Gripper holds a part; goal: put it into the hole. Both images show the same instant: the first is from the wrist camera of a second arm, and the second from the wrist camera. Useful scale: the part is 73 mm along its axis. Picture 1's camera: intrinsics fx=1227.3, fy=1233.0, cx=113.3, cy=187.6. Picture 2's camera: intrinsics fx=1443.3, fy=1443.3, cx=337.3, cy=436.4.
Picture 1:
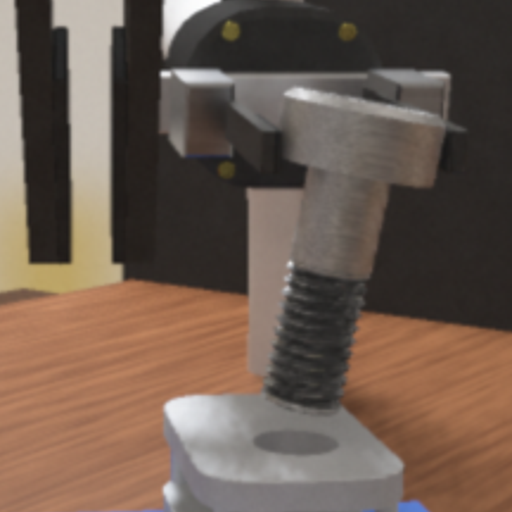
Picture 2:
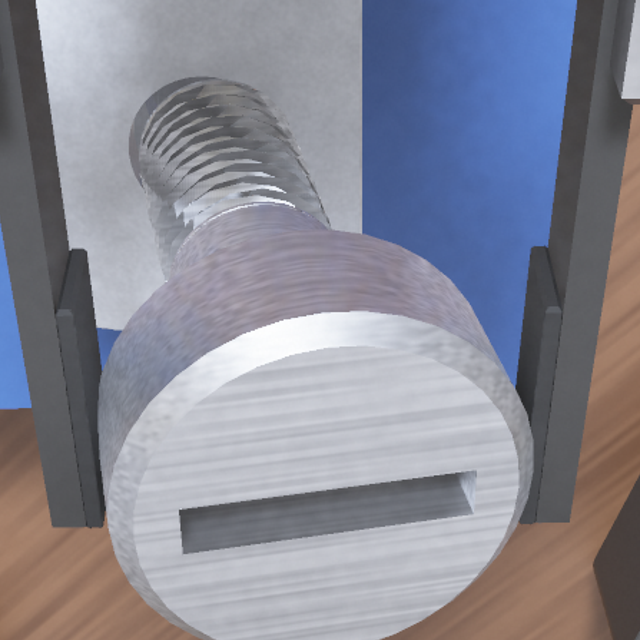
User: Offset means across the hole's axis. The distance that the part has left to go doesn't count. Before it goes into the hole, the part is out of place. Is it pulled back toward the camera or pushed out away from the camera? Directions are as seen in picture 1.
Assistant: Pushed out
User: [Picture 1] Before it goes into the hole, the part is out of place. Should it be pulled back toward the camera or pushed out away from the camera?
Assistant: Pulled back
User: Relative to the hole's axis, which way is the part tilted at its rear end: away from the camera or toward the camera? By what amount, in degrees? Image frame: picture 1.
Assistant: 1 degree toward
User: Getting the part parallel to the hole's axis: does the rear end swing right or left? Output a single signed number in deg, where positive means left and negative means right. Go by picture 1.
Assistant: 11
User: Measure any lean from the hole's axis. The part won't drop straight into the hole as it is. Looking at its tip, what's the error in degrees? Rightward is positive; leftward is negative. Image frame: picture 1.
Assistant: -11°
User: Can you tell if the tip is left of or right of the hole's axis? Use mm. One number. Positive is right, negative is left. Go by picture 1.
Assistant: 1.0
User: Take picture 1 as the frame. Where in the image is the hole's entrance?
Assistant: [295, 442]
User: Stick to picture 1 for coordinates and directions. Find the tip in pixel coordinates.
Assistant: [299, 402]
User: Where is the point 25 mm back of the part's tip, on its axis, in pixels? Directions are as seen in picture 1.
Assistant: [321, 301]
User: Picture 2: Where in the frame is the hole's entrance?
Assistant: [205, 150]
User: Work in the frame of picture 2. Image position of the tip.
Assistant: [215, 149]
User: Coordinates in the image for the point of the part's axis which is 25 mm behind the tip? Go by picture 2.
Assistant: [245, 244]
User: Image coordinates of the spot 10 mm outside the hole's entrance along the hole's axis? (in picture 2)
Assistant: [200, 181]
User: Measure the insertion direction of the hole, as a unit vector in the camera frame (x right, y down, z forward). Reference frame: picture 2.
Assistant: [-0.02, -0.55, 0.84]
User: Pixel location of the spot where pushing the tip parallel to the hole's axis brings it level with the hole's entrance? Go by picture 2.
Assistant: [218, 124]
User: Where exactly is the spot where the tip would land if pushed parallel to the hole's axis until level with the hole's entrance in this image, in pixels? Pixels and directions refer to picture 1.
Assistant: [299, 437]
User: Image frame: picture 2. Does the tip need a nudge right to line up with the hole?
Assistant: no
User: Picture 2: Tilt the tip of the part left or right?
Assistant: Right
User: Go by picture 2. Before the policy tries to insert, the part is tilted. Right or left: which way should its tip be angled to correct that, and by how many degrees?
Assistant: Right, 11 degrees
